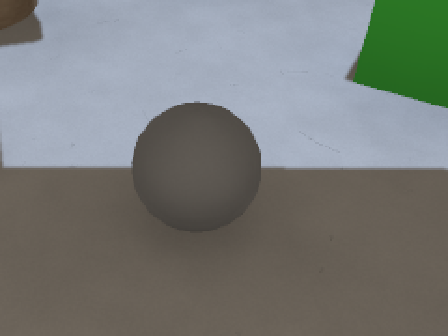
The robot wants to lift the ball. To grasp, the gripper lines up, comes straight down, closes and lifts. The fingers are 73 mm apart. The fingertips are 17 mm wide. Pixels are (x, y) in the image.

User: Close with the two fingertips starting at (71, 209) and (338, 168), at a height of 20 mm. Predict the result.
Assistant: It's held firmly, and lifts cleanly.
